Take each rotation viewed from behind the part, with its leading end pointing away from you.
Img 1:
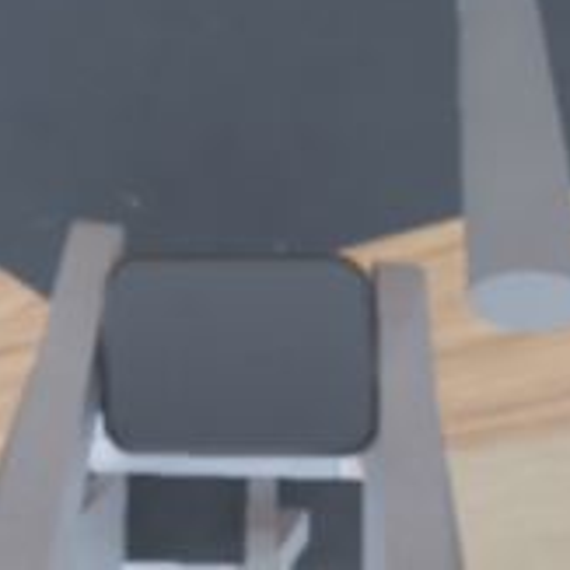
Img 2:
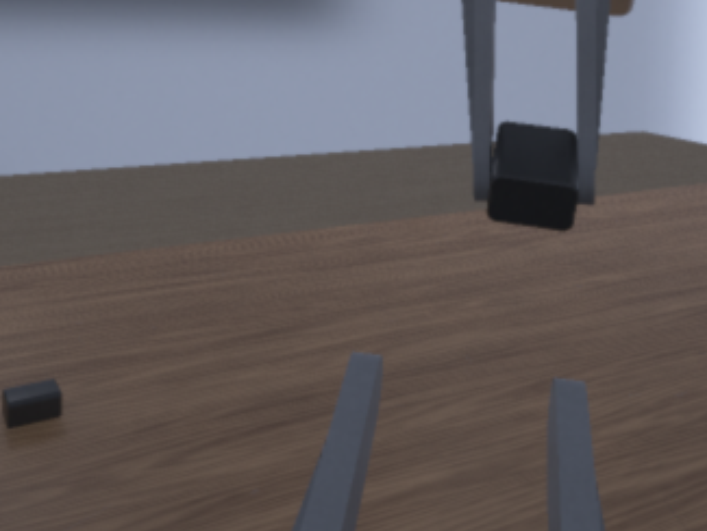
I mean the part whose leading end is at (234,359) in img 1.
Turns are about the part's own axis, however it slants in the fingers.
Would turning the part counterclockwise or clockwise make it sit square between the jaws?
Clockwise
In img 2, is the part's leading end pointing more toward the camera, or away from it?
Toward
